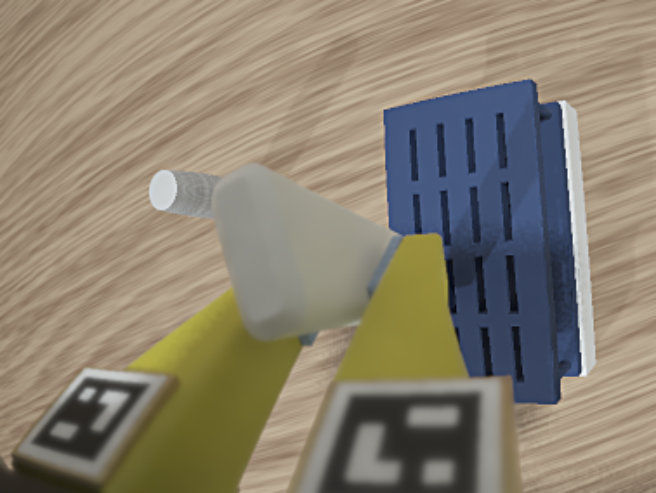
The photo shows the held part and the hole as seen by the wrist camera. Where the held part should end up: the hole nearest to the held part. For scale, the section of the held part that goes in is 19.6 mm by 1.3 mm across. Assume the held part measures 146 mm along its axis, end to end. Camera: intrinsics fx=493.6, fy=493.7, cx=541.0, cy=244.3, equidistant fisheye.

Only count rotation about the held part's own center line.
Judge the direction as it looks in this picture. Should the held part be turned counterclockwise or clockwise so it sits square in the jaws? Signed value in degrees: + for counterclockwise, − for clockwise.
-18.8

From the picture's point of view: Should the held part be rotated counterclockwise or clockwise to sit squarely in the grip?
Clockwise

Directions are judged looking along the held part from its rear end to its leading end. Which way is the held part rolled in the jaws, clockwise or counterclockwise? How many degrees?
Counterclockwise, 18.8 deg

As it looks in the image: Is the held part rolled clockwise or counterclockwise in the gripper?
Counterclockwise
